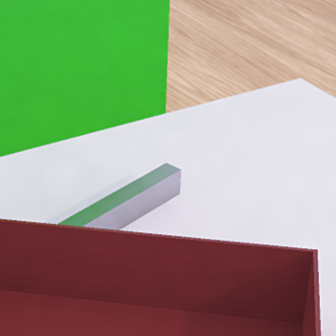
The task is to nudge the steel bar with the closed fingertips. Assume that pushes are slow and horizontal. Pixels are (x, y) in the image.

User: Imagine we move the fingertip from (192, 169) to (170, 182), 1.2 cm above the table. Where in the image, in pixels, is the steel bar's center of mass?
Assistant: (122, 207)

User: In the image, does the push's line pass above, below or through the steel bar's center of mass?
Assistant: Through it

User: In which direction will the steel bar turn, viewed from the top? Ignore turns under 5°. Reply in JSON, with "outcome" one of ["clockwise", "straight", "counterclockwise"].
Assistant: {"outcome": "straight"}
